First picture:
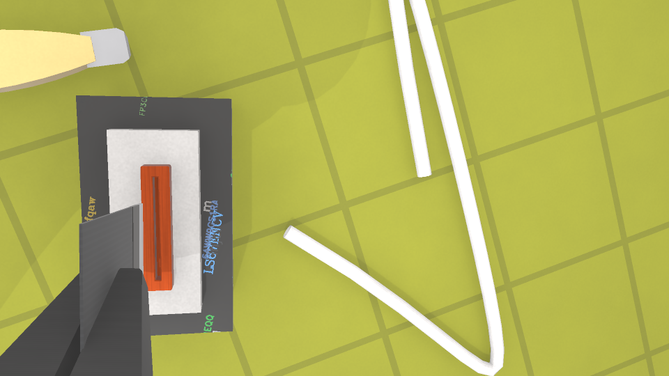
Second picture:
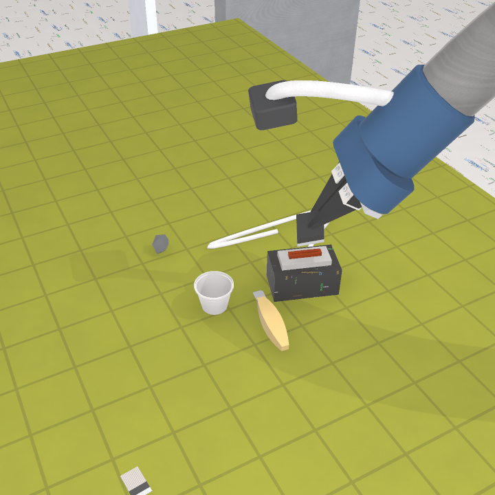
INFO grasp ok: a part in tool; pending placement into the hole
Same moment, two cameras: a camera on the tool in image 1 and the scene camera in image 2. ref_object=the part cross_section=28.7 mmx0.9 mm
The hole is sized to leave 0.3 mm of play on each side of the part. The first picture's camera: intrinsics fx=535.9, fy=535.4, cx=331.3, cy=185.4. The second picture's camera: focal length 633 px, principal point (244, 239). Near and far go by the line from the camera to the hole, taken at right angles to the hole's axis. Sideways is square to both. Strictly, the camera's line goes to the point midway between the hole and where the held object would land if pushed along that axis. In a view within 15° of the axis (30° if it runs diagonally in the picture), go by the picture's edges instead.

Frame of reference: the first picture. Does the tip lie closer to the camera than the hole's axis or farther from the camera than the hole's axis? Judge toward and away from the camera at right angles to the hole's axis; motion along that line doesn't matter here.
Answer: Farther

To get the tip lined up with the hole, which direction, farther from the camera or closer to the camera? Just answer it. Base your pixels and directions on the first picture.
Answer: Closer

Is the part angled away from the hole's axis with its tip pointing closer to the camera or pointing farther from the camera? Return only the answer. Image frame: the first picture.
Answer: Farther

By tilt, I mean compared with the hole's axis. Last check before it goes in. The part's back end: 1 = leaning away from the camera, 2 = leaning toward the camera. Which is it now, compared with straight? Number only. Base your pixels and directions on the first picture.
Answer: 2
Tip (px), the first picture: (141, 259)
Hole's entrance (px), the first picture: (156, 229)
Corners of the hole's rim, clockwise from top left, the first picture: (152, 177), (157, 177), (160, 280), (155, 280)
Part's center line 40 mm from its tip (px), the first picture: (89, 299)
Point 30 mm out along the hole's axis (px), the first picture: (137, 259)
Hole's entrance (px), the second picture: (305, 252)
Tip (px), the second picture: (310, 244)
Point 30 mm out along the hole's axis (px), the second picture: (306, 230)
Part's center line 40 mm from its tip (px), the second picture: (310, 215)
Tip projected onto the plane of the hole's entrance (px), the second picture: (309, 253)
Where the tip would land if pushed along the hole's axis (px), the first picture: (149, 246)

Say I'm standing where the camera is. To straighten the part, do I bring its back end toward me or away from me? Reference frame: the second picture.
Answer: Away

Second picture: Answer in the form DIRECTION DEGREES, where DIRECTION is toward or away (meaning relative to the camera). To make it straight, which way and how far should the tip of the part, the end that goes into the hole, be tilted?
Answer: toward 5

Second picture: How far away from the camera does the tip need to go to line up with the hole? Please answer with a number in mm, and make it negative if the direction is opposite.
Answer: 0.6

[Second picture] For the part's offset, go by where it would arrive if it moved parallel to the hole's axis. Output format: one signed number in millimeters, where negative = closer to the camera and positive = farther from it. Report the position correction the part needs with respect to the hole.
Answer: 0.6
